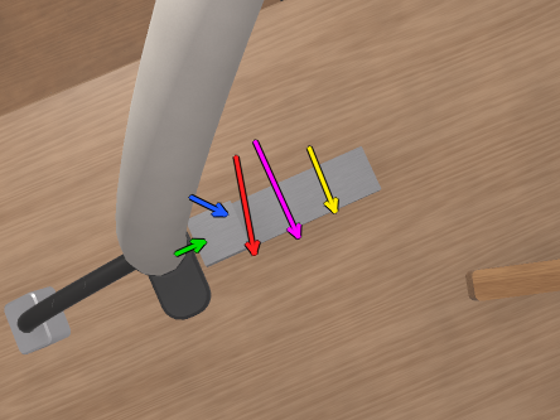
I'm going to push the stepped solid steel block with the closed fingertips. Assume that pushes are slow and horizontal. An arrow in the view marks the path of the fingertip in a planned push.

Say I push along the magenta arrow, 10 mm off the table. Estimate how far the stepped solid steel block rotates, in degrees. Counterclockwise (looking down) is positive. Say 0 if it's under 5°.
-43
